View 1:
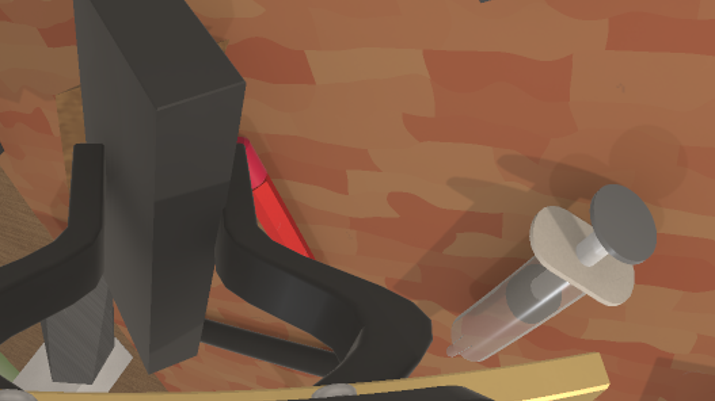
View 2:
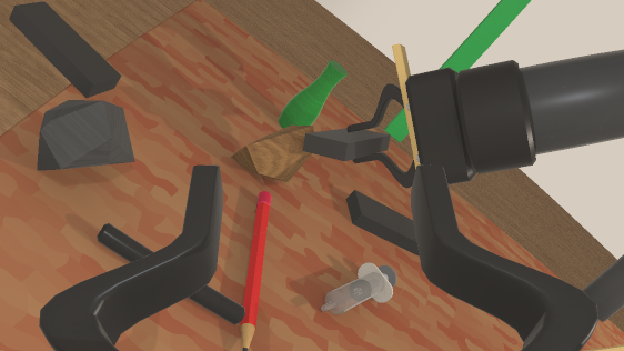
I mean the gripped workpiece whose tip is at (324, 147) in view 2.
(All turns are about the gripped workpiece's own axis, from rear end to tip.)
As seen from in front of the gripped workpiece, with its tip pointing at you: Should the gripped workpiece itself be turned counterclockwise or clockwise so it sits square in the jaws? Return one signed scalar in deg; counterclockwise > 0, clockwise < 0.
22

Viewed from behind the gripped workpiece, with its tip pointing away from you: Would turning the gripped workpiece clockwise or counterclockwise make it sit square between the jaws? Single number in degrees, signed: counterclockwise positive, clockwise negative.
-22

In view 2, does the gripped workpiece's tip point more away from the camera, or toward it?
Toward
